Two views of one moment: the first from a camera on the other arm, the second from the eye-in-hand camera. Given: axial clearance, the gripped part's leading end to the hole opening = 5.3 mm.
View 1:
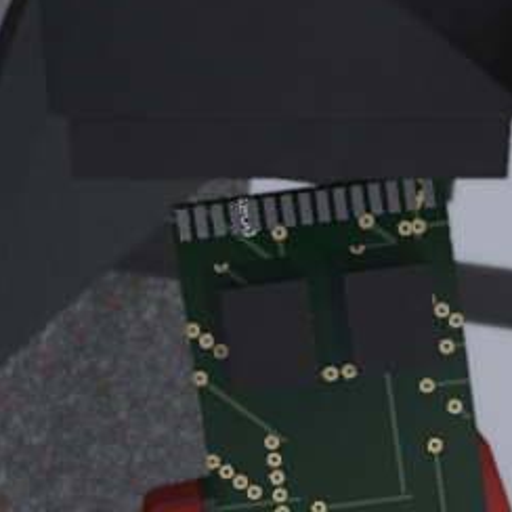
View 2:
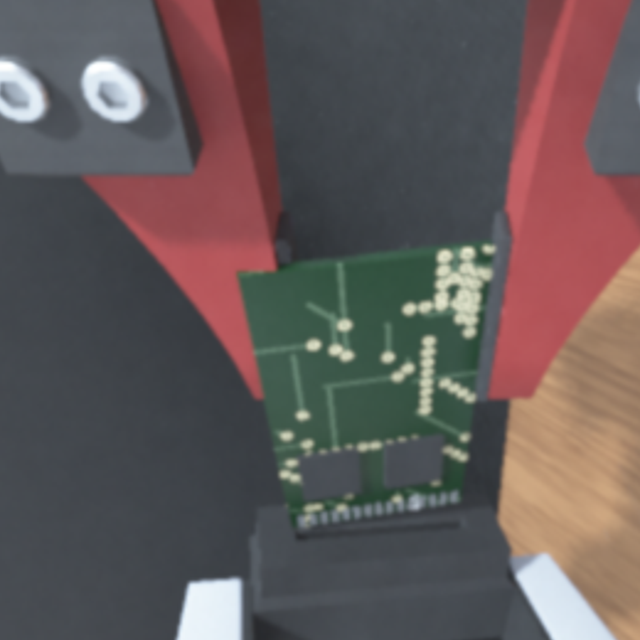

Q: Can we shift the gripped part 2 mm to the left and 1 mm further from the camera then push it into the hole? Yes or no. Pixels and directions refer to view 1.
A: No. Swing the gripped part's tail end 8° to the left and 18° further from the camera, pivoting on its tip. Then make that move, and guide it straight in.
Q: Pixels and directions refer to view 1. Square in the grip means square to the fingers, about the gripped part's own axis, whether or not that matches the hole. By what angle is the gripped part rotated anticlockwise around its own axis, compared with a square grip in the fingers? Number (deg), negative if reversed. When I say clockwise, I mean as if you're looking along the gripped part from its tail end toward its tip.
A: 10
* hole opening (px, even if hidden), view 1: (289, 140)
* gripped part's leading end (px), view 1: (305, 187)
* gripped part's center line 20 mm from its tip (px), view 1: (329, 356)
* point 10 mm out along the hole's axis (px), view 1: (289, 216)
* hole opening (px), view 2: (382, 527)
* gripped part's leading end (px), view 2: (376, 511)
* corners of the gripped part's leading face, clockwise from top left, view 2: (291, 521), (458, 495), (460, 502), (292, 529)
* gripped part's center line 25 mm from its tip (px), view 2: (373, 429)
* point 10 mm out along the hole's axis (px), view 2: (386, 486)
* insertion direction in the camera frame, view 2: [-0.08, 0.86, 0.50]
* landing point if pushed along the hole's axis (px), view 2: (374, 533)
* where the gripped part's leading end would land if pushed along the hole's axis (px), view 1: (305, 146)
